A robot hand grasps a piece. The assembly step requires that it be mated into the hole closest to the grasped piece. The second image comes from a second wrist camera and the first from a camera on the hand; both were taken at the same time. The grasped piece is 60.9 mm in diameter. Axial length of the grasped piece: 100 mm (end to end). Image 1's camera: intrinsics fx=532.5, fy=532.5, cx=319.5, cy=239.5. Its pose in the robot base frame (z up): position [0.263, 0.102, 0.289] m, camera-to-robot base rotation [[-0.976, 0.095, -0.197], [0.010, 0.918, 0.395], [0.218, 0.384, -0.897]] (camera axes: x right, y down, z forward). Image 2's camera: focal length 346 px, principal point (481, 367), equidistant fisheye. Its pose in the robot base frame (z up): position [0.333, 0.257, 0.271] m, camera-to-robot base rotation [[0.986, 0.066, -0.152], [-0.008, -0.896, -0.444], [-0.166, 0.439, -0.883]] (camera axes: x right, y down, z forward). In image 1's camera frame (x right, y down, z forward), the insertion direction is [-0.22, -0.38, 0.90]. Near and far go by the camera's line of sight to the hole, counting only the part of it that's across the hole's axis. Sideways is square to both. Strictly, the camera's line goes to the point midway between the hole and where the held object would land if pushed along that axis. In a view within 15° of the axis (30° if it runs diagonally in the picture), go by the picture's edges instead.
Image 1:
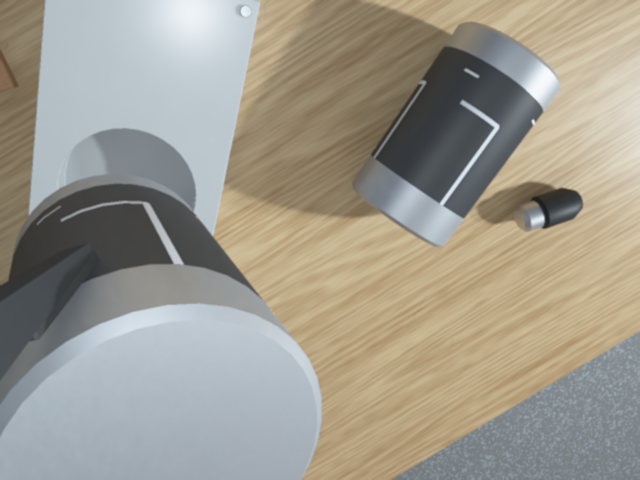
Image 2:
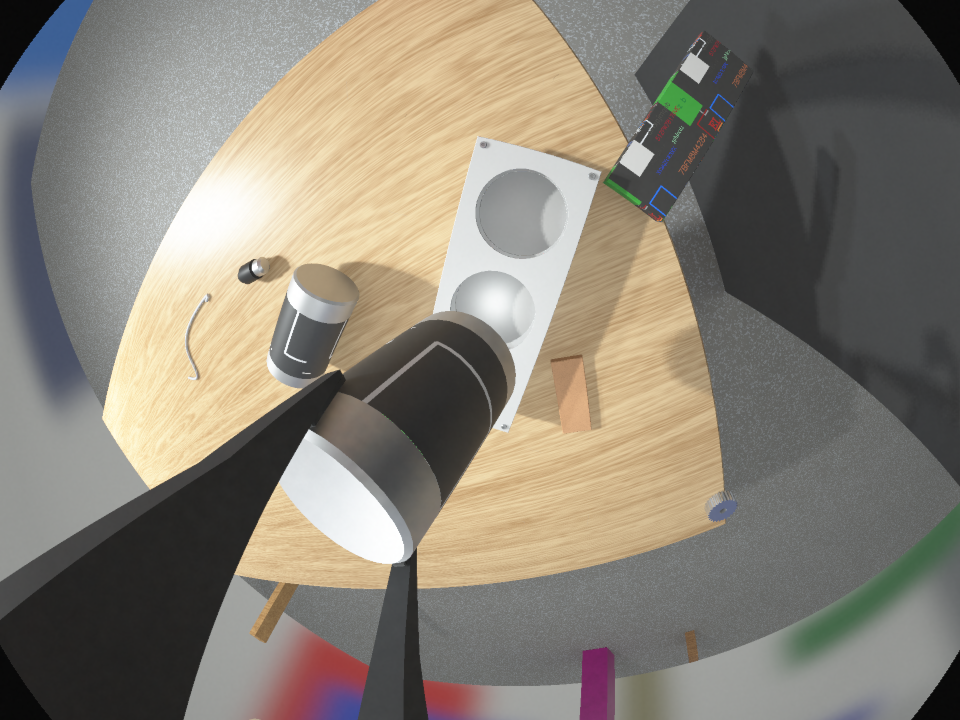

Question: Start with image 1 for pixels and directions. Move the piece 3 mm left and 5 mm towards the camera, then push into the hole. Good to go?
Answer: Not yet. That move goes the wrong way. Swing the piece's rear end 11 degrees left and 7 degrees away from the camera, pivoting on its leading end. Move the piece 3 mm left and 5 mm away from the camera. Then push it straight in.
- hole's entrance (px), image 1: (128, 194)
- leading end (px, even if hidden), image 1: (116, 260)
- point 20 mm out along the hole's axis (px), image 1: (124, 207)
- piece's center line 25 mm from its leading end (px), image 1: (125, 291)
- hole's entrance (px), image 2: (492, 313)
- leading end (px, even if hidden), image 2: (460, 366)
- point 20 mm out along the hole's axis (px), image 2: (488, 321)
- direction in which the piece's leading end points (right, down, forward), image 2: [0.37, -0.44, 0.82]
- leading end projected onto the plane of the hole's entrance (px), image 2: (485, 316)
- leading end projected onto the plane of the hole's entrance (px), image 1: (138, 187)

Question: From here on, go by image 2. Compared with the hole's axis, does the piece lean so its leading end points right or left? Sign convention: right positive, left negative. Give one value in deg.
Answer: 11

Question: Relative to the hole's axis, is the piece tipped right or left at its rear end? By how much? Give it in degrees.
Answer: 11 degrees left

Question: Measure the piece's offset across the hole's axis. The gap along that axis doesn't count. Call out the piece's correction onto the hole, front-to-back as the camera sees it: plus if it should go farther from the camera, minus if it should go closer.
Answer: -5 mm
